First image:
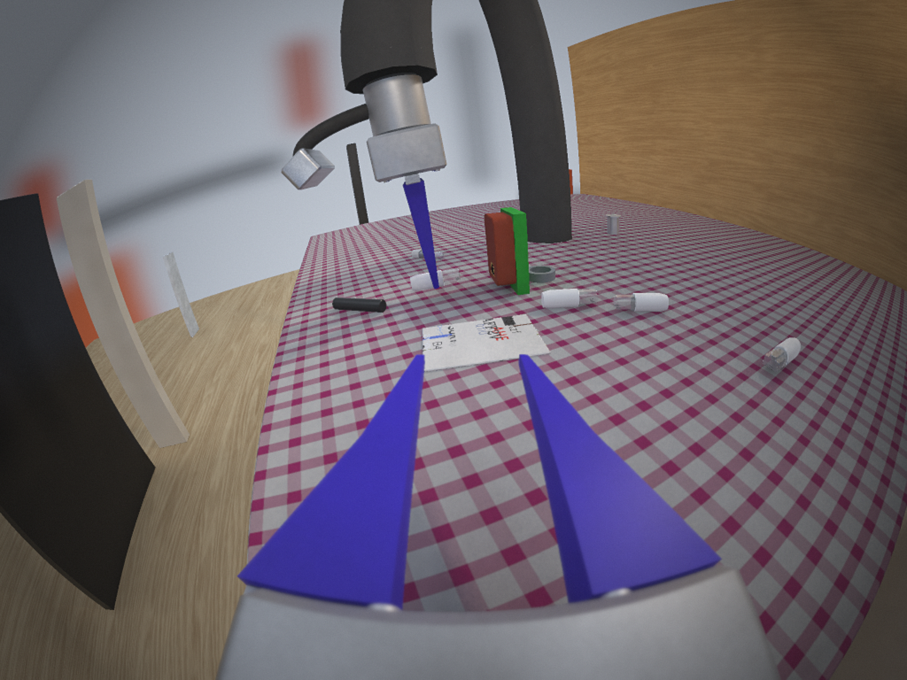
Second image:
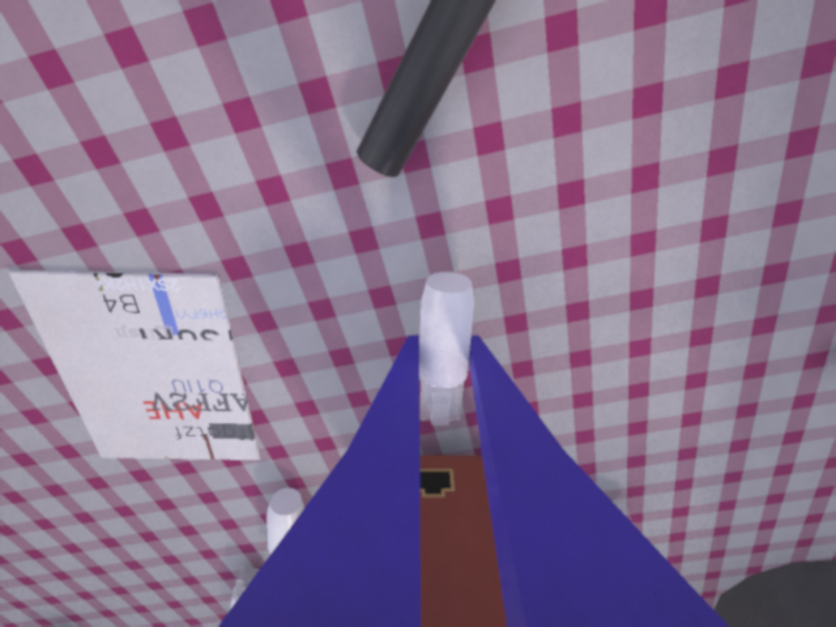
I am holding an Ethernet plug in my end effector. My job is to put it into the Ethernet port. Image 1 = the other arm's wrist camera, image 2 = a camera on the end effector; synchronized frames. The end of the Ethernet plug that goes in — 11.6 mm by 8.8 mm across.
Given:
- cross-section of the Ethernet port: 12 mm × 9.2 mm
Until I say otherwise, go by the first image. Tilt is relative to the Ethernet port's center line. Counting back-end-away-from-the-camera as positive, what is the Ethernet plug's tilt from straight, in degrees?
2 degrees

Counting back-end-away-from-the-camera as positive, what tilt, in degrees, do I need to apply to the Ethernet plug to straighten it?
-2 degrees

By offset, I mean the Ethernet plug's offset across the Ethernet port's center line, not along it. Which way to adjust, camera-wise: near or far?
Near.

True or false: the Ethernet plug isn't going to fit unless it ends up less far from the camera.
True

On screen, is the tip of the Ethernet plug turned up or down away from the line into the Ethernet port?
up

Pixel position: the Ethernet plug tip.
[459, 274]

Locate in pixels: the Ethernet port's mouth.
[492, 269]

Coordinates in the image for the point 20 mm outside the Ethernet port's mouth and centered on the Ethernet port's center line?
[470, 272]

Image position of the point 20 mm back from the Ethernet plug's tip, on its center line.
[437, 278]

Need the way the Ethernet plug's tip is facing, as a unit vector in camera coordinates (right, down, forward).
[0.98, -0.19, -0.01]

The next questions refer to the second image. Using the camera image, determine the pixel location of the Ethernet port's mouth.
[432, 479]

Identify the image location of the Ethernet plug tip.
[439, 413]

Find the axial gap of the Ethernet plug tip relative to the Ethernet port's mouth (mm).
30.0

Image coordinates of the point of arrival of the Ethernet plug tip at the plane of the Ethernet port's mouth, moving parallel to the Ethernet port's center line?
[436, 477]

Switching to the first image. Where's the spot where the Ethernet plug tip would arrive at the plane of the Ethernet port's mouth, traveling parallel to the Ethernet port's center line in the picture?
[492, 270]
